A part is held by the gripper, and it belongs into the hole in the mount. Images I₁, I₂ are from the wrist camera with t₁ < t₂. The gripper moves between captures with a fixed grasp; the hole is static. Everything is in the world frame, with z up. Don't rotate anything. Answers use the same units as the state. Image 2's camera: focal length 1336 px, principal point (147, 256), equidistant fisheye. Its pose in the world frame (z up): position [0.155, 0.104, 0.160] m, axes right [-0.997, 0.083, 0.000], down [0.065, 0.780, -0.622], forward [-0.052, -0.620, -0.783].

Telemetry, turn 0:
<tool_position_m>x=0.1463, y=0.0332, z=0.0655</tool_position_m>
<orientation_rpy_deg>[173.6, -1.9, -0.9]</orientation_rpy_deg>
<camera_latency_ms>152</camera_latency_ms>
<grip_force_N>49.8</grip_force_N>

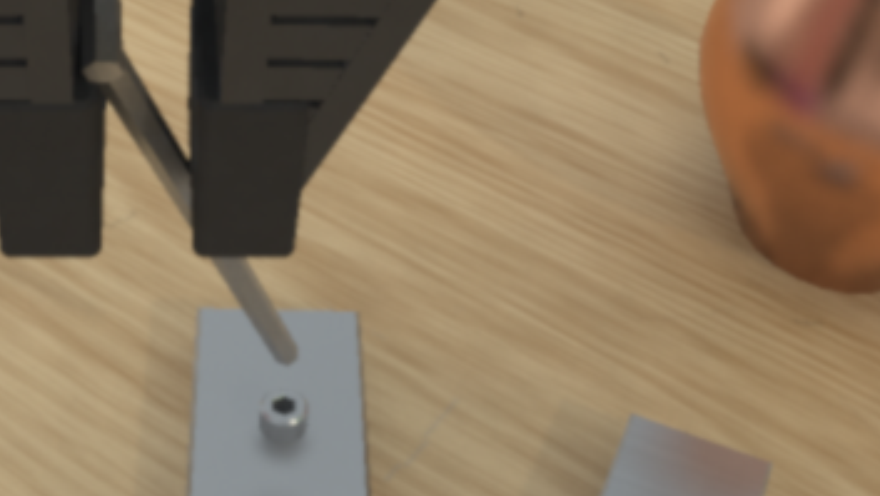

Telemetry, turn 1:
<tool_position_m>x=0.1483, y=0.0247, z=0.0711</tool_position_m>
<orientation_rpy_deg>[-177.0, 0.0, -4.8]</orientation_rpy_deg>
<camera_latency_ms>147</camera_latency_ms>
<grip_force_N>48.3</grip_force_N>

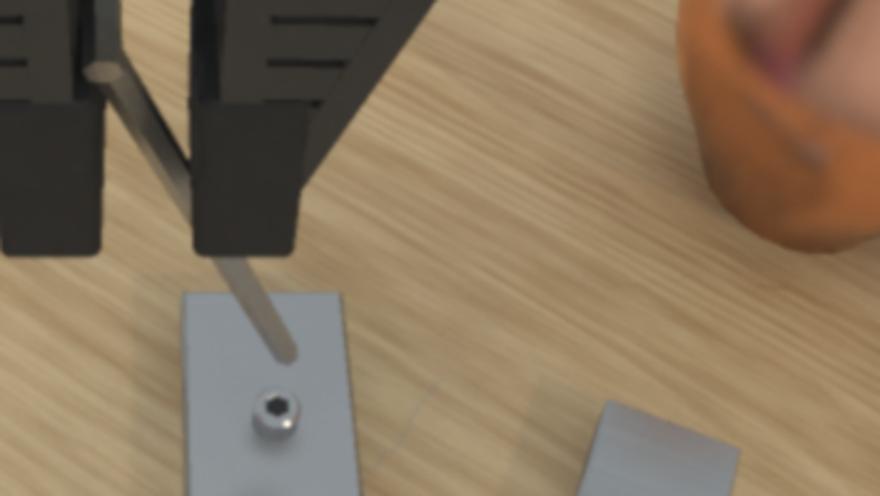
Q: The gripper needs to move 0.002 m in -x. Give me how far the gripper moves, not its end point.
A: x=-0.0020, y=0.0000, z=0.0000
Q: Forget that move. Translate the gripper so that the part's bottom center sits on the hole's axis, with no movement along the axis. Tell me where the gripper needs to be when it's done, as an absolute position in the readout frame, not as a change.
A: x=0.1479, y=0.0223, z=0.0711
